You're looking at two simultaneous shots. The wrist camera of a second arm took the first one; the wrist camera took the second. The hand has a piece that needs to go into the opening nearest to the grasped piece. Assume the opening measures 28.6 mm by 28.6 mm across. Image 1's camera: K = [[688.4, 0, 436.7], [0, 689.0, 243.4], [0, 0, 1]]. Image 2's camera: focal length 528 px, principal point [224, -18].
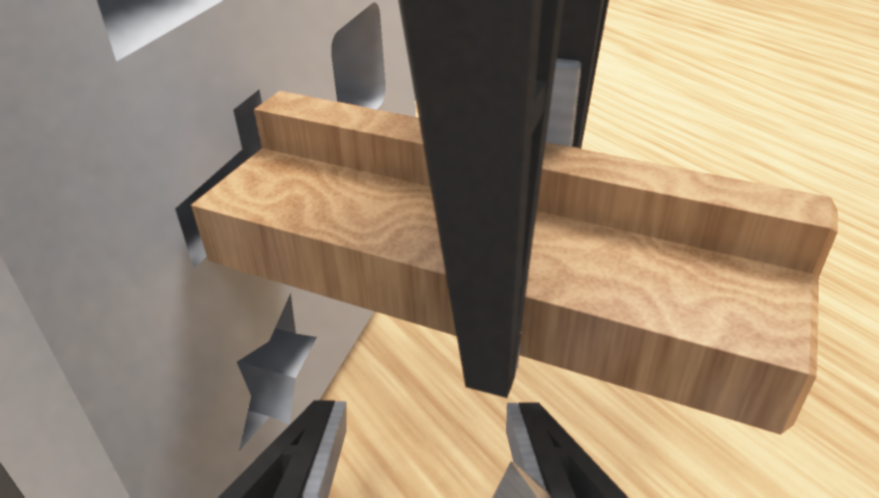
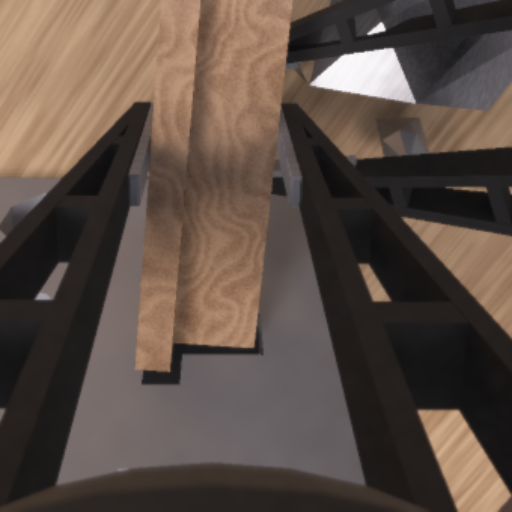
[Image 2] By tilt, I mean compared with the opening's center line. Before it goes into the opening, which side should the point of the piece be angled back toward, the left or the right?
It should be angled back toward the right.

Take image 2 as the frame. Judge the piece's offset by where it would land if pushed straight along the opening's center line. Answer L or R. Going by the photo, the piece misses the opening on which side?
L
